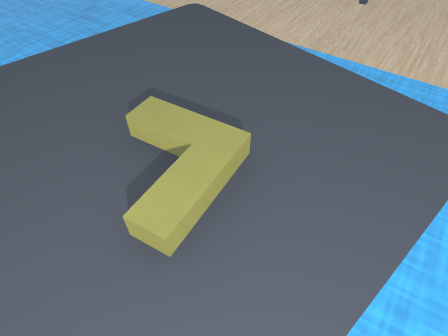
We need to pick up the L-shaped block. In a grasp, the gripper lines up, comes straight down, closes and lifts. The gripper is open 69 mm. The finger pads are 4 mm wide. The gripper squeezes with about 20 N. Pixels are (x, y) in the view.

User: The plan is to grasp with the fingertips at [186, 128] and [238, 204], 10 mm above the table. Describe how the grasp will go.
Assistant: A finger hits the L-shaped block on the way in.
